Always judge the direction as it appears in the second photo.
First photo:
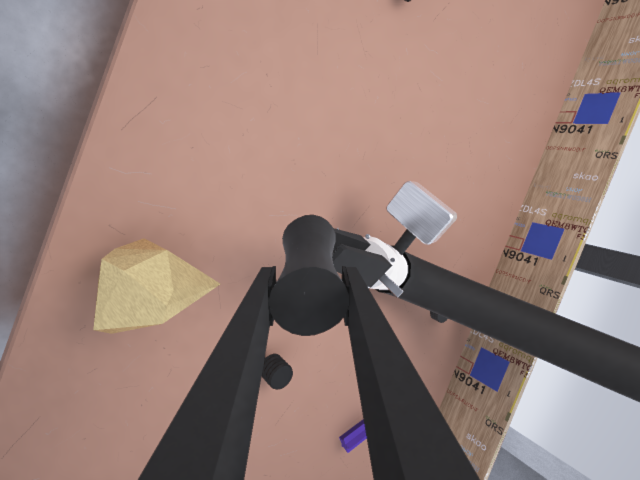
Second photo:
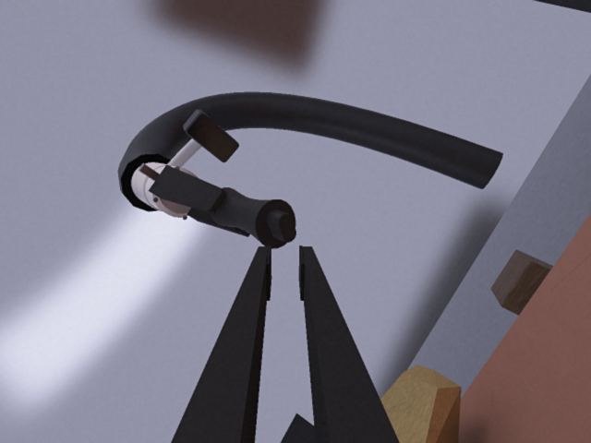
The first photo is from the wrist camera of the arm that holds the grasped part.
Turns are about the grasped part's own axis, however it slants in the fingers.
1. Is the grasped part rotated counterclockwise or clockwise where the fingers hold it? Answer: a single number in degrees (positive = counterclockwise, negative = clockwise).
-30
